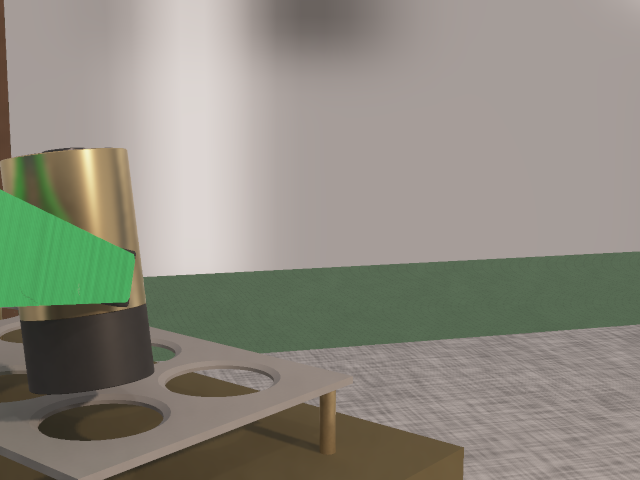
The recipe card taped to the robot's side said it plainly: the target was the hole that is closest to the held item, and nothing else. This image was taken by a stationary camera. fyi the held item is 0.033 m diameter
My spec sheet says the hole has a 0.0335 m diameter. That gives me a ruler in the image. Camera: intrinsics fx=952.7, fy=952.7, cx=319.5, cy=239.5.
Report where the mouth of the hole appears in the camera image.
(101, 415)

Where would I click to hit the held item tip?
(92, 381)

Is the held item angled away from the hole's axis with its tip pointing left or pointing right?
right

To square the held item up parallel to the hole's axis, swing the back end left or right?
right

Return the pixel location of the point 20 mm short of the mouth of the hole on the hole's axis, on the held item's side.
(98, 344)

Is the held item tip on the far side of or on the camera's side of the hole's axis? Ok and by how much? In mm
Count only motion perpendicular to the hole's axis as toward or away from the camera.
camera's side, 1.2 mm

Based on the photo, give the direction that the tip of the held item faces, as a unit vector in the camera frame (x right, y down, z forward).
[0.11, 0.99, 0.04]

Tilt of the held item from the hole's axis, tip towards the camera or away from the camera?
towards

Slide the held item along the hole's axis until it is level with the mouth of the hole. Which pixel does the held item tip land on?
(94, 417)

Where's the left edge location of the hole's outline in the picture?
(37, 420)

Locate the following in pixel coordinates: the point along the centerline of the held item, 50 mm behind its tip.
(69, 196)

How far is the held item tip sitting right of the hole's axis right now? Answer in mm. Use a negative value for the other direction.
-1.9

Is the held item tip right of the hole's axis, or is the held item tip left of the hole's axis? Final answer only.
left

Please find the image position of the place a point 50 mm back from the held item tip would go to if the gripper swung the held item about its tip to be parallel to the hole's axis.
(86, 195)

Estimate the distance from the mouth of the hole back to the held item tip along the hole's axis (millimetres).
10.1 mm

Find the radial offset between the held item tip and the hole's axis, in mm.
2.2 mm
